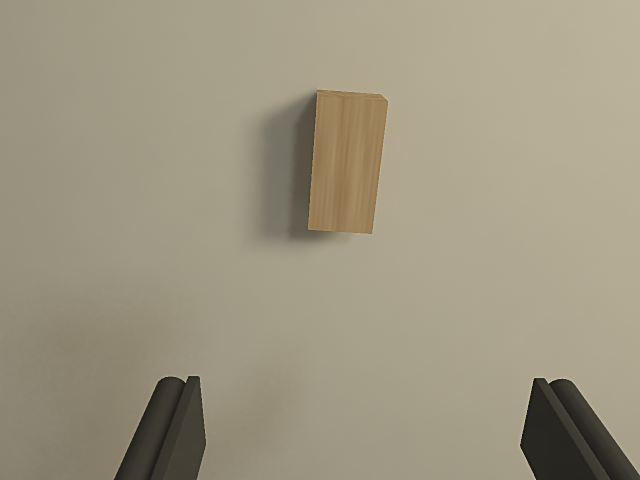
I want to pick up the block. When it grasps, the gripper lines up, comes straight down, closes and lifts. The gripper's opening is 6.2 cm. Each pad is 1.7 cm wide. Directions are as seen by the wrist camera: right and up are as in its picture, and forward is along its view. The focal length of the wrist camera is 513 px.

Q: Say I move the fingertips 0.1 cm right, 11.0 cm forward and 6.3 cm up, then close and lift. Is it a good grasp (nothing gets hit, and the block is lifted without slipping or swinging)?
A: Yes.

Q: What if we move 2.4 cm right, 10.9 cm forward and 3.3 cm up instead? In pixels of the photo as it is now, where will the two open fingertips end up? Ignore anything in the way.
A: (323, 238) and (476, 239)

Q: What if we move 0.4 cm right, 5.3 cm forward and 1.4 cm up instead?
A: (257, 303) and (467, 304)

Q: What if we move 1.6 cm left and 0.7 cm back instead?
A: (102, 423) and (450, 425)

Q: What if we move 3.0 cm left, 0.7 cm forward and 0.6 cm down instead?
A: (63, 430) and (364, 431)

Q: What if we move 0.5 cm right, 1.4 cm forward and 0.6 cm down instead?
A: (239, 415) and (520, 416)
